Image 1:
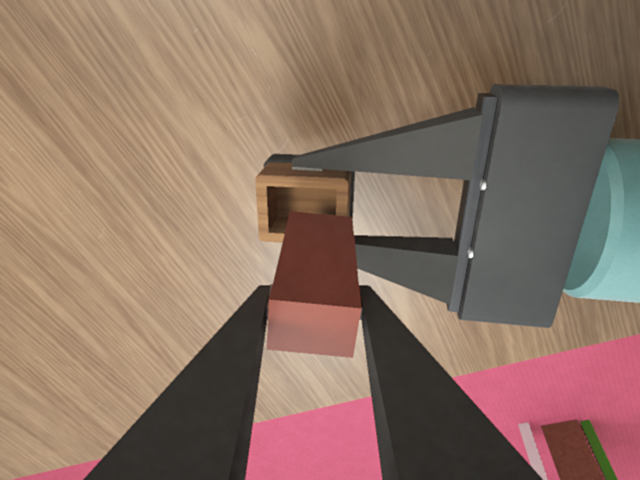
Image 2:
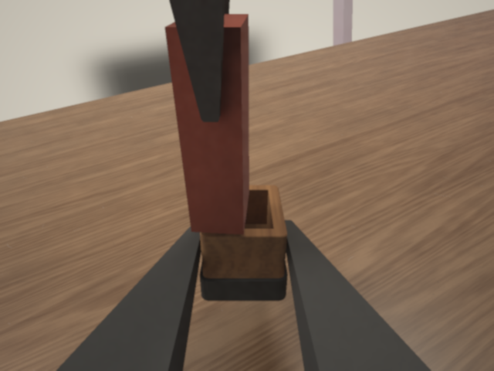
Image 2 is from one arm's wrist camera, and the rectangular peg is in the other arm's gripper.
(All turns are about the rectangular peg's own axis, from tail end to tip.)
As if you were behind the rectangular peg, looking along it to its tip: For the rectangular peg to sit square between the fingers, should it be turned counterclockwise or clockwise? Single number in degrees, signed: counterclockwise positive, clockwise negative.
+5

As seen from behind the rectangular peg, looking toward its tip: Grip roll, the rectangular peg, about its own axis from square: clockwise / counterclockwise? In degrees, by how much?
Clockwise, 5°

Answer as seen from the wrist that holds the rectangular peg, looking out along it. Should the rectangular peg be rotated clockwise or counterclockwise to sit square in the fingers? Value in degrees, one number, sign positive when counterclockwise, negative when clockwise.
+5

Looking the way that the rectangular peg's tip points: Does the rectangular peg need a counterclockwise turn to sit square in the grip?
Yes
